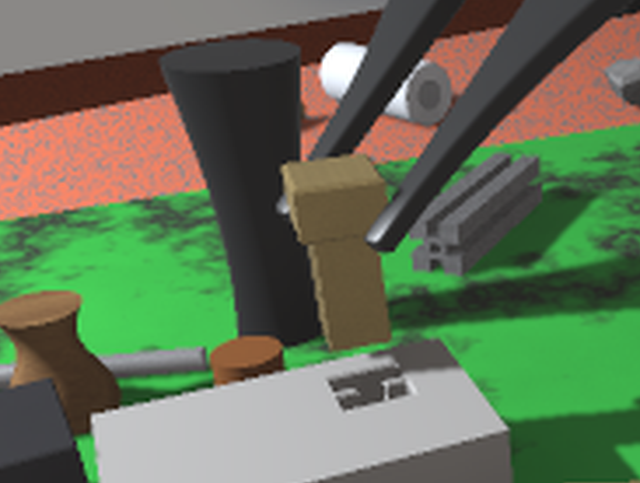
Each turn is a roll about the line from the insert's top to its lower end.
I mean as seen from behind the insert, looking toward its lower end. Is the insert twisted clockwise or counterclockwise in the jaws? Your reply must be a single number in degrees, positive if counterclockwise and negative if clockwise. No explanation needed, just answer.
-31
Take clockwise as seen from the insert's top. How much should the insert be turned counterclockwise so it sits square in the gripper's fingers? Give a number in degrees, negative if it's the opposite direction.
31
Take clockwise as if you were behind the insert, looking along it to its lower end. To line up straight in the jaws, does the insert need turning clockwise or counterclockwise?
Counterclockwise
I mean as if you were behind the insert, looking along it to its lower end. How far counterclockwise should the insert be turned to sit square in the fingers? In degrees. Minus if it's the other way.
31
